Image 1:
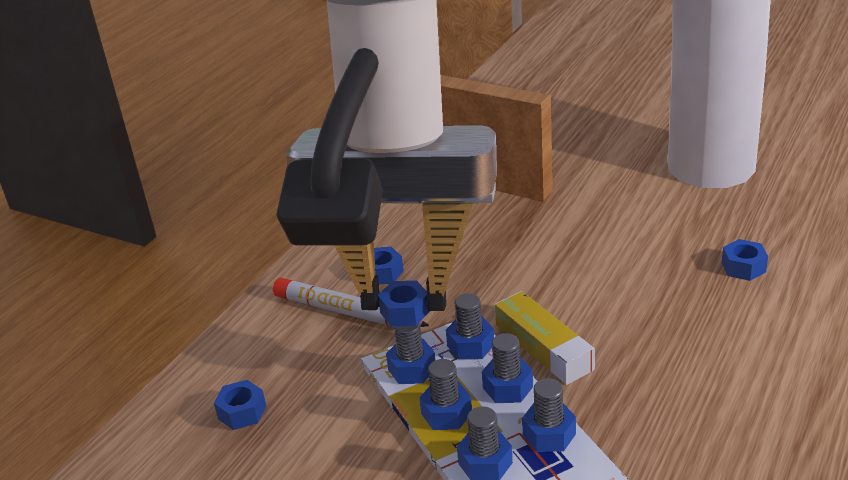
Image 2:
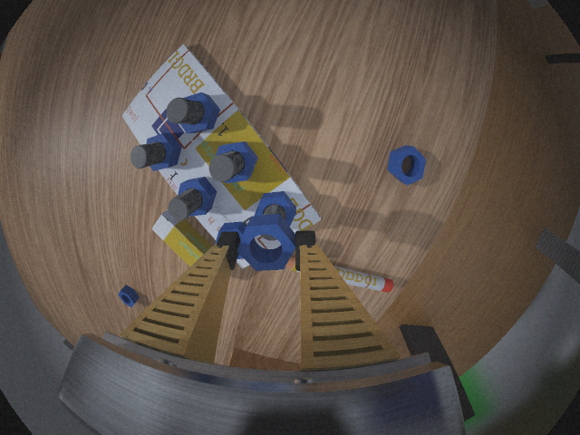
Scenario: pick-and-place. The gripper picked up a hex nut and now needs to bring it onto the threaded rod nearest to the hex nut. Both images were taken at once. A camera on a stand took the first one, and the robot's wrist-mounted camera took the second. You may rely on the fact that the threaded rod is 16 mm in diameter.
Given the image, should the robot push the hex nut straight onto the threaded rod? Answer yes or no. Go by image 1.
Yes. It's lined up and straight, so slide it straight on.

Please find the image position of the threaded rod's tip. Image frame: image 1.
[406, 324]

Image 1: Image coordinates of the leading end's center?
[405, 312]

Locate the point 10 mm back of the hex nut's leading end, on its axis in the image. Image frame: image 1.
[403, 299]

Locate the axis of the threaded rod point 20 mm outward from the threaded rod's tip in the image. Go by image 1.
[403, 297]

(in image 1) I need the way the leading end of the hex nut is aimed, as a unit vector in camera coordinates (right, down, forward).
[0.09, 0.82, 0.57]

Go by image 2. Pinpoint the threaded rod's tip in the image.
[270, 229]

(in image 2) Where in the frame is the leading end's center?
[268, 236]

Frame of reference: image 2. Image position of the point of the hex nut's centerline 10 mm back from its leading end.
[266, 245]

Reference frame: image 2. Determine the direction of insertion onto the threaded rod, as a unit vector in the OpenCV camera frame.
[0.03, -0.38, 0.93]

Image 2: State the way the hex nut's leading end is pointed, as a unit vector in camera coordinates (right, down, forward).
[0.03, -0.38, 0.93]

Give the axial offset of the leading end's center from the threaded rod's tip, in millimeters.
8.8 mm

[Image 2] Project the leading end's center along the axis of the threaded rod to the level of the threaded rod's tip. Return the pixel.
[270, 229]

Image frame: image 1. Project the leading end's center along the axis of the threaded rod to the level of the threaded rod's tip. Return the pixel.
[406, 324]
